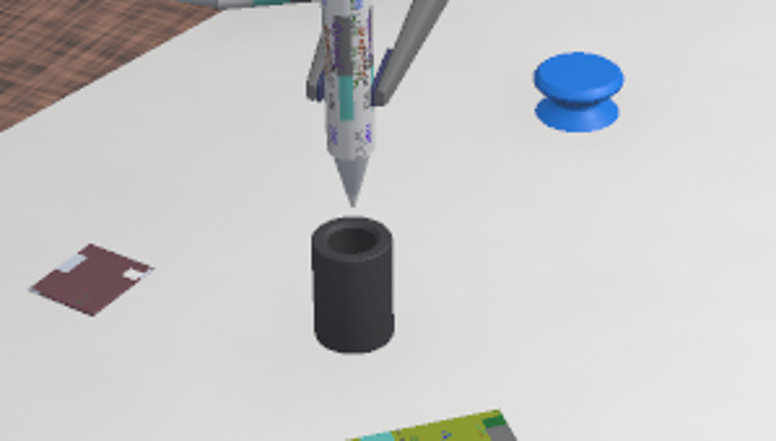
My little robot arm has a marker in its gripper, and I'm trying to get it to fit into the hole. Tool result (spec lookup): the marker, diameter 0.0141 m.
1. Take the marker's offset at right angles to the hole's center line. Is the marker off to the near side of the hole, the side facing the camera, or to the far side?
far
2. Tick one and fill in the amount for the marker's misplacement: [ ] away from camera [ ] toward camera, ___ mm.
Away from camera, 3.5 mm
